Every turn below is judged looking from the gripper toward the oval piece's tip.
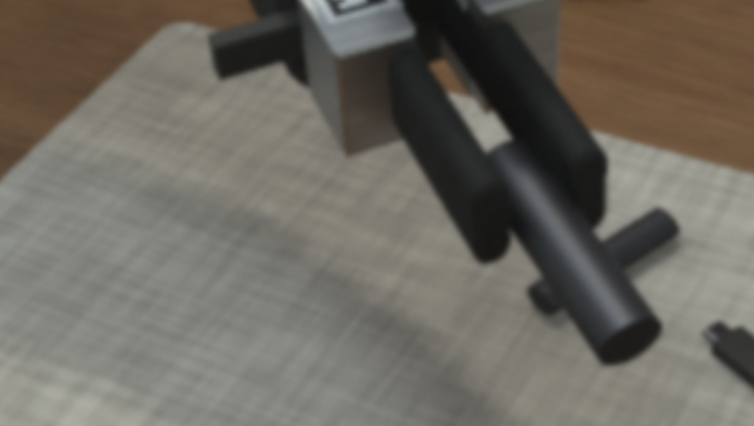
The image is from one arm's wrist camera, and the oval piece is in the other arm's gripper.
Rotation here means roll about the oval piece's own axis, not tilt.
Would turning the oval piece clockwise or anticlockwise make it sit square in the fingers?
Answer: anticlockwise
